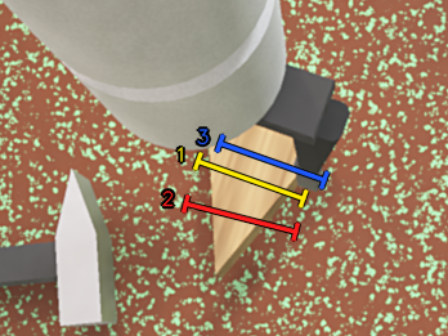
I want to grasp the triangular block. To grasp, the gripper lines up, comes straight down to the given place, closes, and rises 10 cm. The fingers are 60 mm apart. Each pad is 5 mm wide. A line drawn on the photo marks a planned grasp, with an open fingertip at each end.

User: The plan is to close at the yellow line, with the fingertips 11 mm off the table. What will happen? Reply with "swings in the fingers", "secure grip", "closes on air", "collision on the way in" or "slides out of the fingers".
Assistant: secure grip
